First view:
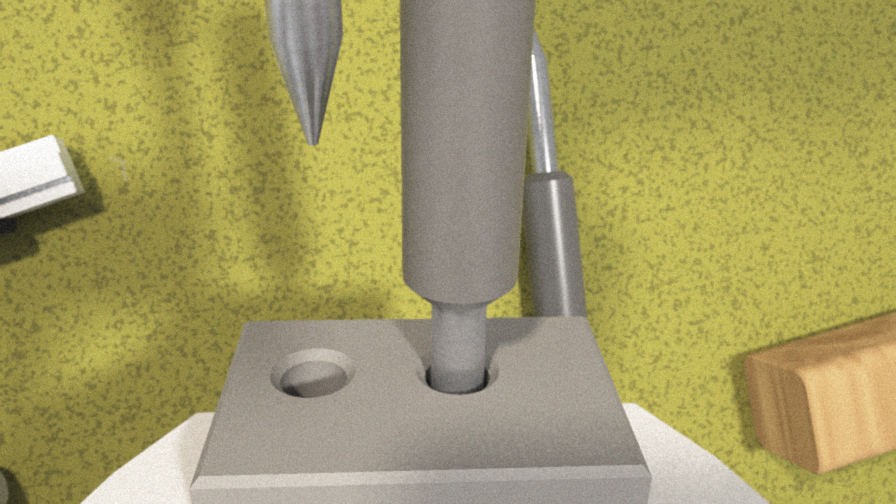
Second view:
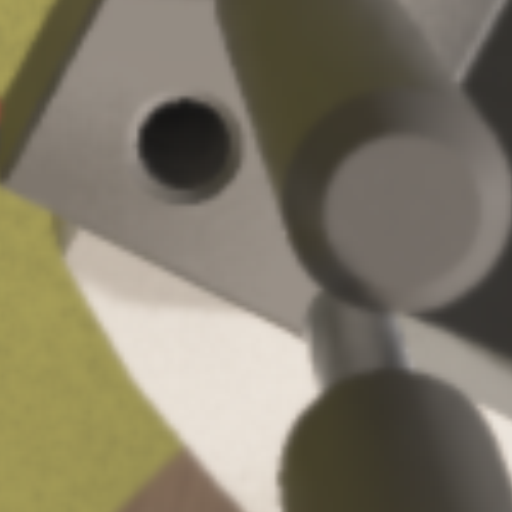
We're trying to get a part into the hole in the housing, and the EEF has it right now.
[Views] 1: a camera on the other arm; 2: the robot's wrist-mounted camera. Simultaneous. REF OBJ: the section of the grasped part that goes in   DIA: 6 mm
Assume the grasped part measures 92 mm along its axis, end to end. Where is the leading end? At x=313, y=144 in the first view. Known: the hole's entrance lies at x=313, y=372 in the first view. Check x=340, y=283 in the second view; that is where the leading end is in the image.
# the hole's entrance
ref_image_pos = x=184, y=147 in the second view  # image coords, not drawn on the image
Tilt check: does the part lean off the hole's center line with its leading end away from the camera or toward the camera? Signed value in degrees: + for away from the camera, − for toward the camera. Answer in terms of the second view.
+1
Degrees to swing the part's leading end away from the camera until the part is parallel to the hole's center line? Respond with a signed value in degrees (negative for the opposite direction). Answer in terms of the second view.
-1
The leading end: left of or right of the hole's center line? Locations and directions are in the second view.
Right
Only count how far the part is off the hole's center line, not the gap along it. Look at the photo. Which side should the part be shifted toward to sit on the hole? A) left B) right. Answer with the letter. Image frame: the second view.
A
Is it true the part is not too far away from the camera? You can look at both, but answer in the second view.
No
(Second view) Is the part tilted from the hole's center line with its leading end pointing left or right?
Right
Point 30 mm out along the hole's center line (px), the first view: x=293, y=108
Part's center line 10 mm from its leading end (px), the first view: x=304, y=21
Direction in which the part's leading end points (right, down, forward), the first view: [-0.01, 0.91, 0.41]
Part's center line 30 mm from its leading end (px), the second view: x=381, y=442
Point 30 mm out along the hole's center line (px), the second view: x=208, y=261
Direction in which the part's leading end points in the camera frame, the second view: [0.00, -0.11, 0.99]
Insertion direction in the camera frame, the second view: [-0.04, -0.12, 0.99]
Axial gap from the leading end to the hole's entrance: 29 mm
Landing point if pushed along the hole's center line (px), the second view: x=298, y=168
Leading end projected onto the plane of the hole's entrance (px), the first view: x=330, y=421
